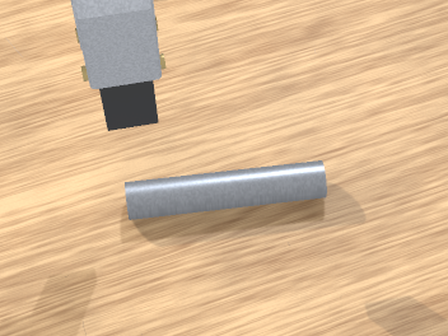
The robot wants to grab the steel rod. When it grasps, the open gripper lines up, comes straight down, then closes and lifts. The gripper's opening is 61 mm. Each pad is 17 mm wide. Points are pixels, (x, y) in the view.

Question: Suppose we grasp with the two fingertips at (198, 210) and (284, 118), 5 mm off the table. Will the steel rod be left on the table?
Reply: Yes
